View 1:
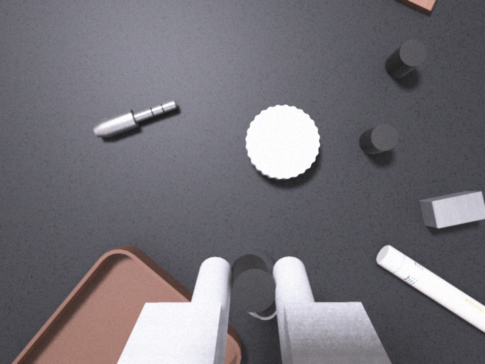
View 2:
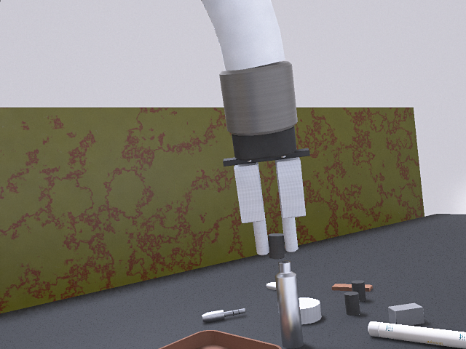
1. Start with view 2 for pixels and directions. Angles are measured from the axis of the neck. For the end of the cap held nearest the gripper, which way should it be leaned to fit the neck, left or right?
left
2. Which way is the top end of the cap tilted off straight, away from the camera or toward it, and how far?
Toward the camera, 3 degrees
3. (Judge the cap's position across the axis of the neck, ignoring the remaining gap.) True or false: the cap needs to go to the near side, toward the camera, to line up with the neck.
True
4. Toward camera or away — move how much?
15.3 mm toward the camera.
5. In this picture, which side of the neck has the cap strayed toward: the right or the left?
It has strayed toward the left.
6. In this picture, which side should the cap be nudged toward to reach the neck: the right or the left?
It should be nudged toward the right.
